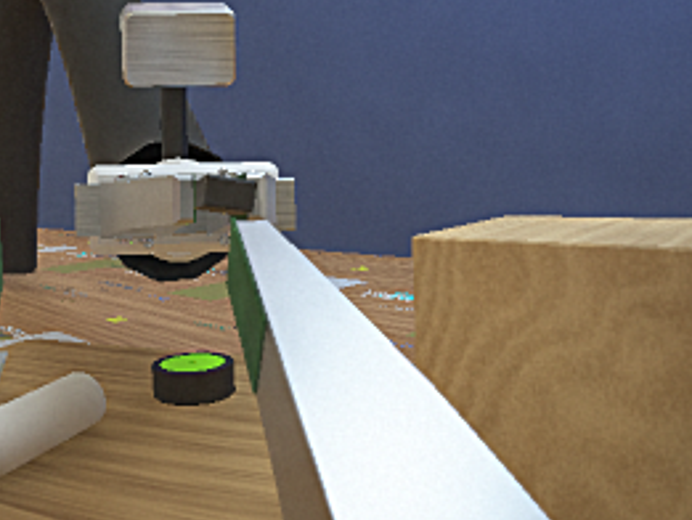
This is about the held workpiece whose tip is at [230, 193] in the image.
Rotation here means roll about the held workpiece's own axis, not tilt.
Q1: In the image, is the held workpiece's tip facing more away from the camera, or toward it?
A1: toward
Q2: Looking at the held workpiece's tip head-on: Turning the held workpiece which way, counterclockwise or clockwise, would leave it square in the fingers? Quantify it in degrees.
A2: counterclockwise, 10°
